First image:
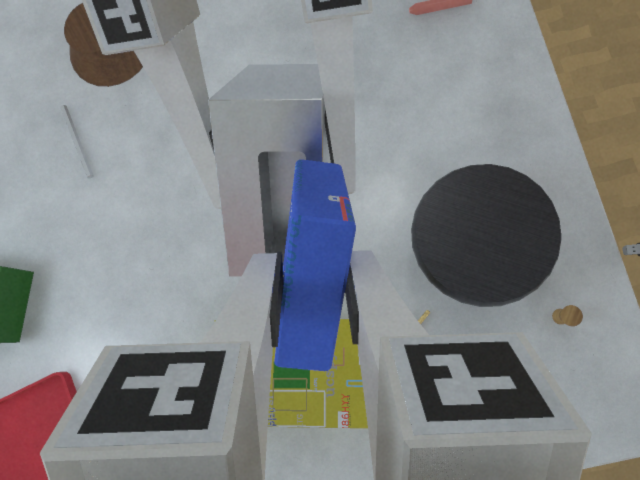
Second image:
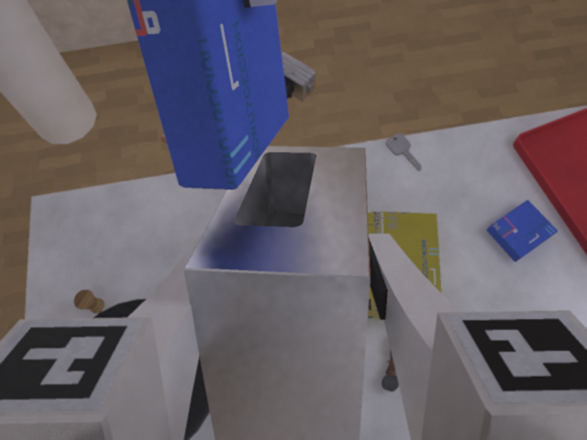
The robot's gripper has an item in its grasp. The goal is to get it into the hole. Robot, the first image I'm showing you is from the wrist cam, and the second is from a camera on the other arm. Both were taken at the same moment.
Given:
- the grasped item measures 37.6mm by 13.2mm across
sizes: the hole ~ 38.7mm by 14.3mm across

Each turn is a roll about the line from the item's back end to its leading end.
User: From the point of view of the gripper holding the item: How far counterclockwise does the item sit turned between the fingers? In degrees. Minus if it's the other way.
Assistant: -9
